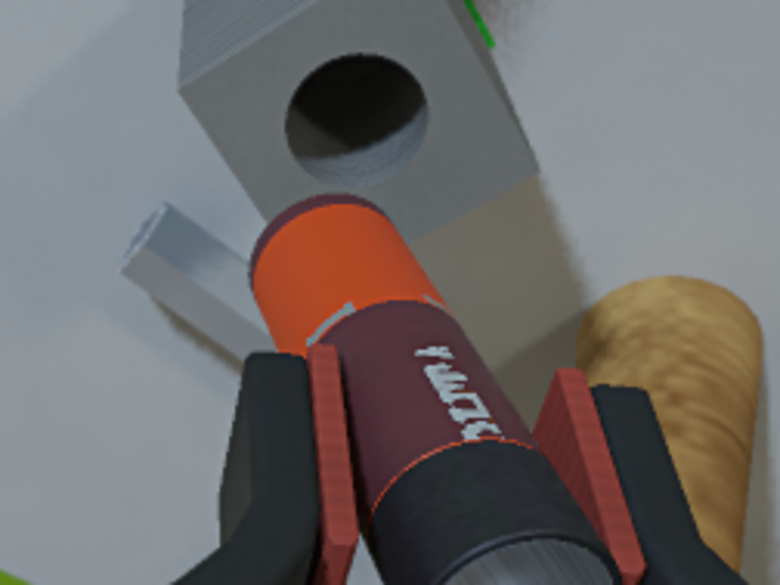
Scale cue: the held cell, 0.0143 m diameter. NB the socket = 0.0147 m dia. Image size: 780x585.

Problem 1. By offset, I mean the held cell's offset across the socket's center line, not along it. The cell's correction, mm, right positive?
5 mm

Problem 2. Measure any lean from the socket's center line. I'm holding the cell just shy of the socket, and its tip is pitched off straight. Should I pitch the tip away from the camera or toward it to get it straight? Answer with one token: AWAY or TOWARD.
AWAY

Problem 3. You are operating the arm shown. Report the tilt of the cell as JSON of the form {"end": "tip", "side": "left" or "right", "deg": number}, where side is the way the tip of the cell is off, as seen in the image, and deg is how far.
{"end": "tip", "side": "left", "deg": 11}

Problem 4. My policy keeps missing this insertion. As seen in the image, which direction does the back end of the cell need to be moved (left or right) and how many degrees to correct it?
Left, 11 degrees

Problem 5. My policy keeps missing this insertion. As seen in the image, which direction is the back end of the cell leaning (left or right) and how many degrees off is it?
Right, 11 degrees

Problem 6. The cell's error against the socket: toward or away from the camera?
Away

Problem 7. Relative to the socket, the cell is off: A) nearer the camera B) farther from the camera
B

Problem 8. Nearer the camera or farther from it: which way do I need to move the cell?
Nearer the camera.
